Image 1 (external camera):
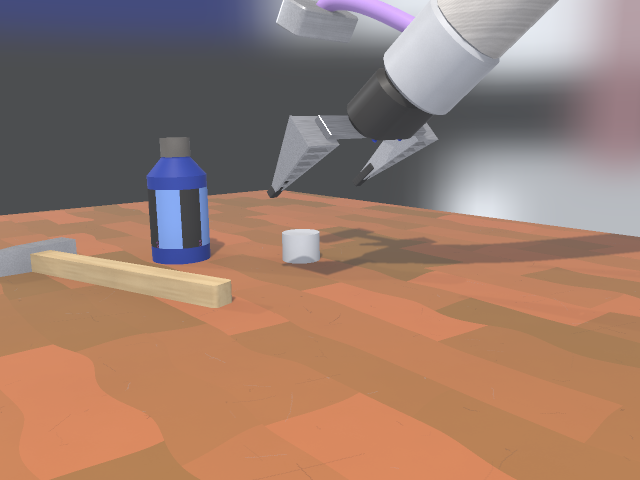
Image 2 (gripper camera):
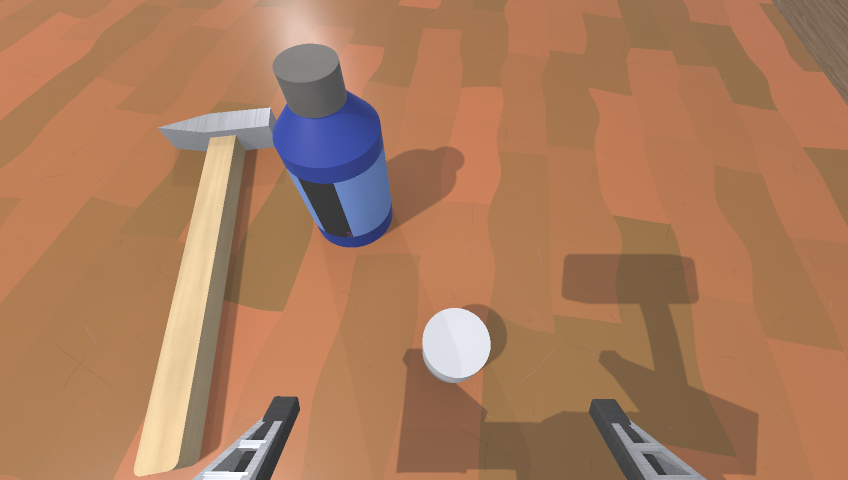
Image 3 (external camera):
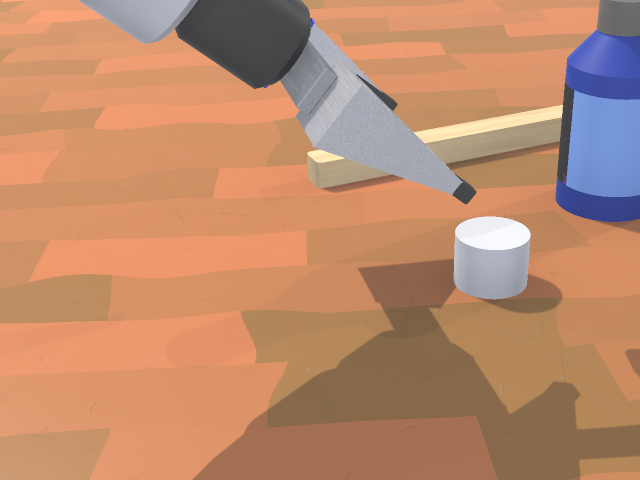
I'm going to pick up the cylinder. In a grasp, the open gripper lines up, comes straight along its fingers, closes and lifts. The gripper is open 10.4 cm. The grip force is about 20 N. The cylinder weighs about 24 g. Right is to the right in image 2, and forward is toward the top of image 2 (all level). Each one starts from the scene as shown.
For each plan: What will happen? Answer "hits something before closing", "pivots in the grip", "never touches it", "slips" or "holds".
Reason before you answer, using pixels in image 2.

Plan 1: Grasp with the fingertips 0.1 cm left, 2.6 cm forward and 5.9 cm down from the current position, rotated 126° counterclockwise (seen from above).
Open fingertips: [385, 284] and [497, 445]
Their height above the table: 1.2 cm
Way in: clear.
The fingers overlap it by 2.5 cm from their tips.
Width at the pads: 3.5 cm
Once gripped, the pads press on it head-on.
Weight: about 24 g
Center of mass: [454, 346]
The pads can hold that.
Answer: holds

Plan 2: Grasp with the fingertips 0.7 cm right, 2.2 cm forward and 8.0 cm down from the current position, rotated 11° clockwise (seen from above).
Open fingertips: [365, 350] and [533, 387]
Their height above the table: -0.8 cm
Way in: a finger hits the table at [353, 373].
Answer: hits something before closing

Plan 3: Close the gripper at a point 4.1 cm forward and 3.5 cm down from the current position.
Open fingertips: [337, 316] and [538, 317]
Their height above the table: 3.7 cm
Way in: clear.
Between the pads: nothing. They close 1.1 cm to the side of it.
Answer: never touches it
